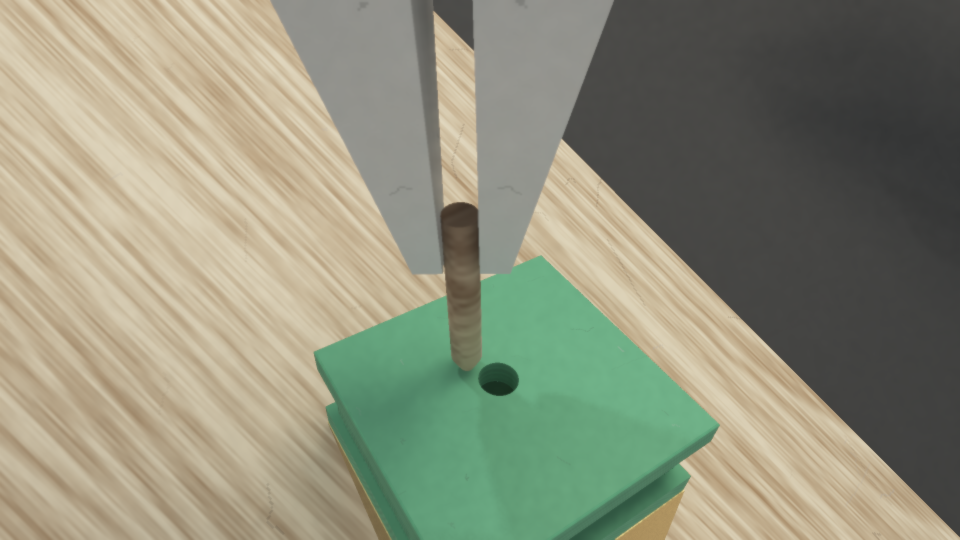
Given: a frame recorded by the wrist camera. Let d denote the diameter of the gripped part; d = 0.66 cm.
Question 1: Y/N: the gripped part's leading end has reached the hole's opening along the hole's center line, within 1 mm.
yes
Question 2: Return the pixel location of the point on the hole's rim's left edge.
(478, 377)
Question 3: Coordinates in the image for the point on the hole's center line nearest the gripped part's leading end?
(498, 378)
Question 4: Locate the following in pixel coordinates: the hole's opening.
(498, 378)
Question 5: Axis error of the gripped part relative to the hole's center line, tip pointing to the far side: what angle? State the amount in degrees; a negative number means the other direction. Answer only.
3
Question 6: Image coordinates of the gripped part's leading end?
(467, 365)
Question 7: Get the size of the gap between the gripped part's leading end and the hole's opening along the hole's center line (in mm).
0.3 mm
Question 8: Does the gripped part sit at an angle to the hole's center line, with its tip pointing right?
yes
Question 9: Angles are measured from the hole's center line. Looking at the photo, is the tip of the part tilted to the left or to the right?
To the right.
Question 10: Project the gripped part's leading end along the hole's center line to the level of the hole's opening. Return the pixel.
(467, 365)
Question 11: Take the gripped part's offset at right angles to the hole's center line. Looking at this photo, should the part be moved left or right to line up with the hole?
It should be moved right.
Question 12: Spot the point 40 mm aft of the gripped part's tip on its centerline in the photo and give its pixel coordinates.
(460, 227)
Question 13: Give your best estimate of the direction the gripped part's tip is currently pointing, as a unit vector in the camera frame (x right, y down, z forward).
[0.02, 0.70, 0.71]
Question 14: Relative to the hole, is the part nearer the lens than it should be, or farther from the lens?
Farther
